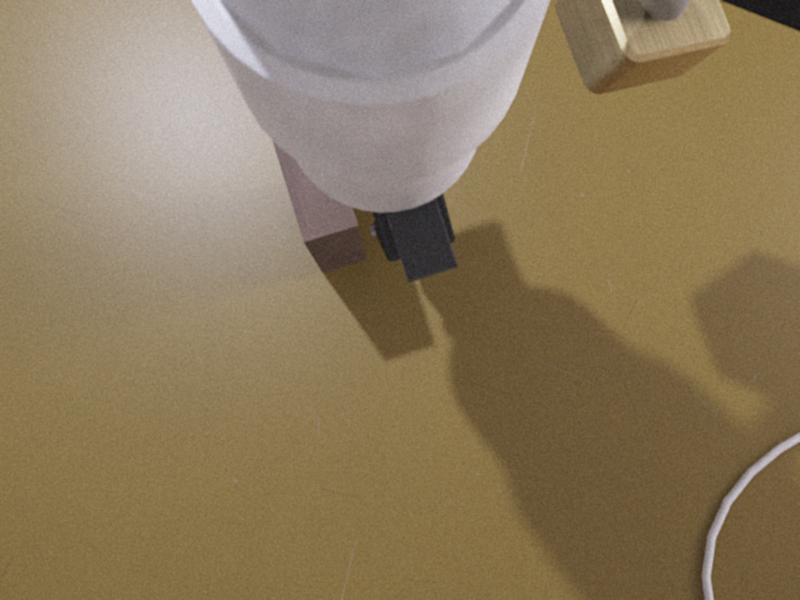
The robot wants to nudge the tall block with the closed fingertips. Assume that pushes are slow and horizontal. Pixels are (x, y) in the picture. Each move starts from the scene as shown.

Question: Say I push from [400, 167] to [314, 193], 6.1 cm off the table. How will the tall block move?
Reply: It starts to tip over.

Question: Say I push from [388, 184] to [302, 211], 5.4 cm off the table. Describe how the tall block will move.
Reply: It starts to tip over.
